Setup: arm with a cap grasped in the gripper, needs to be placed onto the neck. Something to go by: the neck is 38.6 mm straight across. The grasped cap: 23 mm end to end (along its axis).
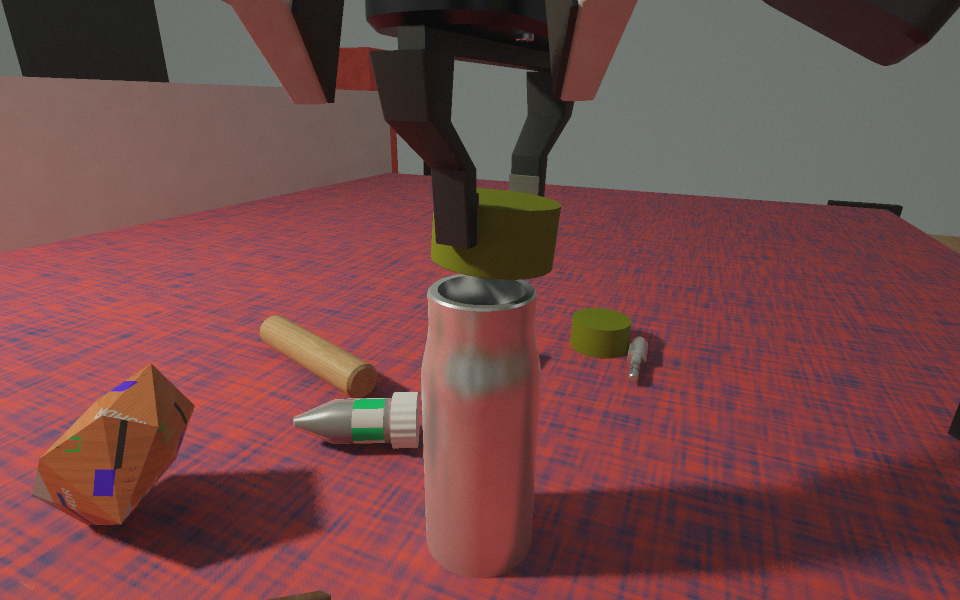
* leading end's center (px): (491, 261)
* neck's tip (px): (482, 288)
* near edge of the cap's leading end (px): (492, 279)
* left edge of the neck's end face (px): (430, 287)
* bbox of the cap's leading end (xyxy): [431, 245, 552, 280]
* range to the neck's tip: 18.4 cm
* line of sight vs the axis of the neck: 70°
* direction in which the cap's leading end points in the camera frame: [-0.09, 0.94, 0.34]
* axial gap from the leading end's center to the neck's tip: 9 mm
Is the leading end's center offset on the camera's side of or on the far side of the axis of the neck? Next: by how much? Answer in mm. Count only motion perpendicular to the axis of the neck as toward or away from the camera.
far side, 6 mm
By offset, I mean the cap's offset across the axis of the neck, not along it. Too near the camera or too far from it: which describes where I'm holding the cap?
Too far from it.
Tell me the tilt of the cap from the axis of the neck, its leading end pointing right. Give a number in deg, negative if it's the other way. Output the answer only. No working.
-4
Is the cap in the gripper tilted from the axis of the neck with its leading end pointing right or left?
left
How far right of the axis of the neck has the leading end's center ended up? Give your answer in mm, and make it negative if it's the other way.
3
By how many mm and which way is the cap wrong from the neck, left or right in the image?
3 mm right
